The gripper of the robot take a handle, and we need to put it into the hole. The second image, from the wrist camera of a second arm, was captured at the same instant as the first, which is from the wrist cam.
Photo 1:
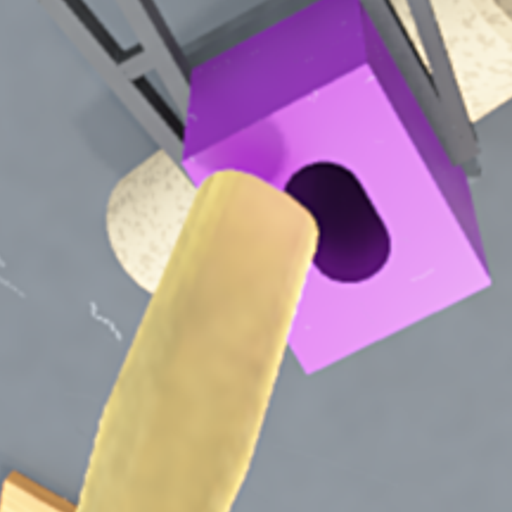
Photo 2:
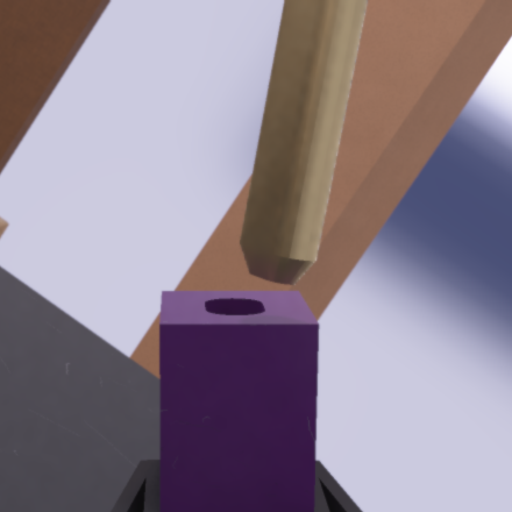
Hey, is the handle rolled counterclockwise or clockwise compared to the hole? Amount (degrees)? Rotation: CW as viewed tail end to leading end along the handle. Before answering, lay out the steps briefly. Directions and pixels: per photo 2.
Across its leading end, its midline runs from [259, 277] to [285, 279]
Matched to the hole, that would run from [256, 275] to [287, 281]
So it's rolled about 31° counterclockwise
=> counterclockwise, 31°
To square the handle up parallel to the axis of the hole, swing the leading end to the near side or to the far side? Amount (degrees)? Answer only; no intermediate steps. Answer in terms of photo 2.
far side, 1°
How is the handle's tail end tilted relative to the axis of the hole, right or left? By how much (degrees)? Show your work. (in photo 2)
Leading end at [272, 278]
30 mm back along its center line: [312, 66]
If it were straight, that would be at [275, 63]
The difference has a component of 37.0 px right
At about 7.27 px/mm, that's 37.0 / 7.27 = 5.1 mm
Its tail end leans asin(5.1 / 30) = 10° that way, so its leading end points left
=> right, 10°
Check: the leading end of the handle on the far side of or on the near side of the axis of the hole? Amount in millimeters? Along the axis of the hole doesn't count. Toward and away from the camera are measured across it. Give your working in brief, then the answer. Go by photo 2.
Photo 2: leading end at [272, 278], hole at [234, 306]
Photo 1: leading end at [261, 202], hole at [336, 222]
Let g be the gap along the axis, d the offset away from photo 2's camera, and s the offset to the right in photo 2
s ≈ 5.5 mm
In photo 2 it looks 4.0 mm out along the axis: 0.98 g + 0.18 d = 4.0
In photo 1 it looks -2.7 mm out along the axis: 0.34 g + 0.88 d + 0.33 s = -2.7
Solving: g = 5.4 mm, d = -7.2 mm
=> near side, 7.2 mm
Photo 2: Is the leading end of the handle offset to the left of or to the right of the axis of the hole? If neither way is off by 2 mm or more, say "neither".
right
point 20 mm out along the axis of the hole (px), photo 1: [341, 290]
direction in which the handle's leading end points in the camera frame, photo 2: [-0.17, 0.97, 0.20]
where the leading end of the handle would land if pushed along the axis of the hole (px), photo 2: [271, 315]
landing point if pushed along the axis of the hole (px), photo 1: [261, 186]
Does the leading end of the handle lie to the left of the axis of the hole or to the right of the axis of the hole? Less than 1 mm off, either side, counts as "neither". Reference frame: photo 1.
left
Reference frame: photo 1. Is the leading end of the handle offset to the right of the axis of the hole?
no
